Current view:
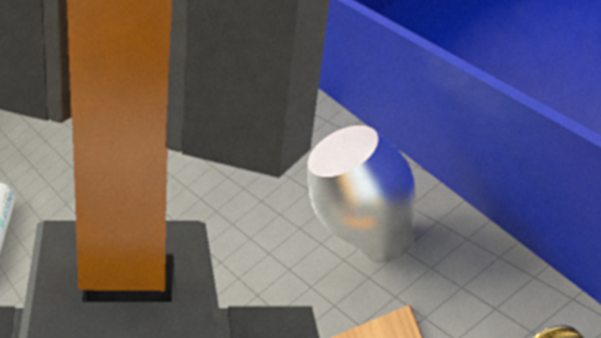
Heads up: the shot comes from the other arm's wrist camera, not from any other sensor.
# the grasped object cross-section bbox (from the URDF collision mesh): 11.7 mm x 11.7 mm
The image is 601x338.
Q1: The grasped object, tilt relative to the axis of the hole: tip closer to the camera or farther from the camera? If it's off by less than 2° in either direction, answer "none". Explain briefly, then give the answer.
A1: Tip at (122, 267)
30 mm back along its center line: (121, 59)
If it were straight, that would be at (122, 58)
The difference has a component of 0.9 px closer to the camera
At about 2.67 px/mm, that's 0.9 / 2.67 = 0.3 mm
Its back end leans asin(0.3 / 30) = 1° that way, so its tip points farther from the camera
Final answer: none

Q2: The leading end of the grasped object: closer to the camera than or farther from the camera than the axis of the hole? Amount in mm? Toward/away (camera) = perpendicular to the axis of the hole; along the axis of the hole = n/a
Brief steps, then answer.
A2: Tip at (122, 267), hole at (129, 277)
Gap along the axis ≈ 2.7 mm
Pushed straight in, it lands at (122, 283)
Its miss has a component of 6.1 px closer to the camera
Scale that way ≈ 3.67 px/mm
Offset = 6.1 / 3.67 = 1.7 mm
Final answer: closer, 1.7 mm

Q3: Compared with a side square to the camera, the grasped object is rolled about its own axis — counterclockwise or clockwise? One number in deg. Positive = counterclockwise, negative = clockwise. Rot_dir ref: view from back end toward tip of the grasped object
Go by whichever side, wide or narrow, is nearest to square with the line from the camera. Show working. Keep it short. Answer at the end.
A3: Across its tip, its midline runs from (81, 266) to (163, 267)
Square to the camera, that would run from (80, 267) to (163, 267)
So it's rolled about 2° clockwise
Final answer: -2

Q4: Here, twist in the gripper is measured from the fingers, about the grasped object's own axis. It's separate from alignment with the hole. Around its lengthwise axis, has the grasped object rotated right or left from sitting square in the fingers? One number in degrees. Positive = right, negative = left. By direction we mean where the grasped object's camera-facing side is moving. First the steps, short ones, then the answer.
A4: Across its tip, its midline runs from (81, 266) to (163, 267)
Square in the fingers, that would run from (87, 256) to (158, 278)
So it's rolled about 30° right
Final answer: 30

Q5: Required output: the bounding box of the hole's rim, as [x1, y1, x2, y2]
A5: [81, 254, 178, 302]

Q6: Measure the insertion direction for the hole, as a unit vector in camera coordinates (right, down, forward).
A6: [0.00, 0.83, 0.56]

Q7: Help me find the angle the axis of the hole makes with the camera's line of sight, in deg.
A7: 58°

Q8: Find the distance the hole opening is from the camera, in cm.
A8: 13.2 cm

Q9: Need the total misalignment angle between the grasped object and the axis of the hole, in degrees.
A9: 1°
